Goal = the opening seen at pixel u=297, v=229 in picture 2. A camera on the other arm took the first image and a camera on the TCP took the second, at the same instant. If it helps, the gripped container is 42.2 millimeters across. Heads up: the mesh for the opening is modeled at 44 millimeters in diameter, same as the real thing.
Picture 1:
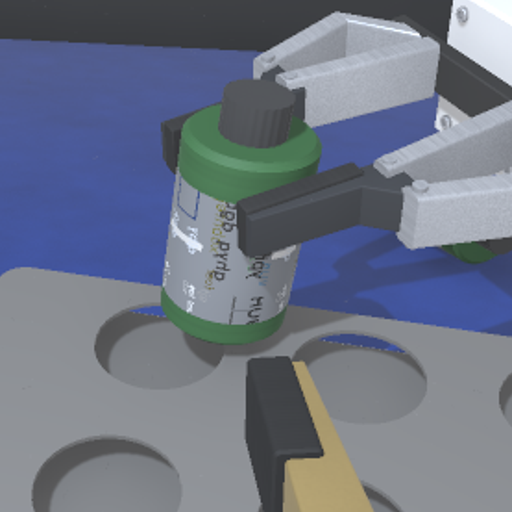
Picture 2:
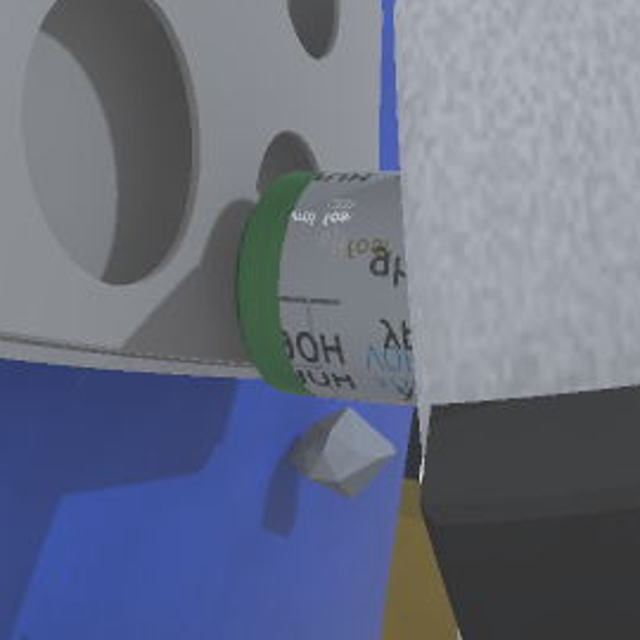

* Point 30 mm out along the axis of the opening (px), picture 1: (159, 272)
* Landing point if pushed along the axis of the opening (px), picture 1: (221, 324)
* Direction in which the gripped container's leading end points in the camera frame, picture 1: [-0.08, 0.77, 0.63]

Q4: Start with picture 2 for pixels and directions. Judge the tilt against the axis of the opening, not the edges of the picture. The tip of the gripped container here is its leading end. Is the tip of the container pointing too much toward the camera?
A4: No
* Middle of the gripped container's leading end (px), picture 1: (221, 310)
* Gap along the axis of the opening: 6.2 mm
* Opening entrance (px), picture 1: (159, 344)

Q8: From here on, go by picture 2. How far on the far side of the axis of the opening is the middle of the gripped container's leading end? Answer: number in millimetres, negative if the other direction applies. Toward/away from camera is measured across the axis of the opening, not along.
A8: -20.7
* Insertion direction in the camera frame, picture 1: [0.03, 0.73, 0.68]
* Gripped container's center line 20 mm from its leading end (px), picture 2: (384, 287)
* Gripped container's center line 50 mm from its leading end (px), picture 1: (244, 178)
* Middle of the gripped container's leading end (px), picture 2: (289, 282)
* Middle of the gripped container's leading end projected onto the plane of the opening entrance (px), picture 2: (260, 283)
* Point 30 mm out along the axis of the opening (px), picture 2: (427, 221)

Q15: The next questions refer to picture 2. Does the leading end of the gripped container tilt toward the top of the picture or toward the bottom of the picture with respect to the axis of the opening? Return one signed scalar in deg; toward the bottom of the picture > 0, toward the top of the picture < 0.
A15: -4

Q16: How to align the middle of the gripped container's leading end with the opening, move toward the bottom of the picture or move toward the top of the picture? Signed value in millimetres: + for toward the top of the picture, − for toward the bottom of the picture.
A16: +10.9

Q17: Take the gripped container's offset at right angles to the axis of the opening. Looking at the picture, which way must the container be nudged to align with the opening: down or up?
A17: Up

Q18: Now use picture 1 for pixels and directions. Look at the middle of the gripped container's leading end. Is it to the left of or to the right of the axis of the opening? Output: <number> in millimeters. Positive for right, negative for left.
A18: +20.7

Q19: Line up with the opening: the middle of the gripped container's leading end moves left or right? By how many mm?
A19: Left, 20.7 mm
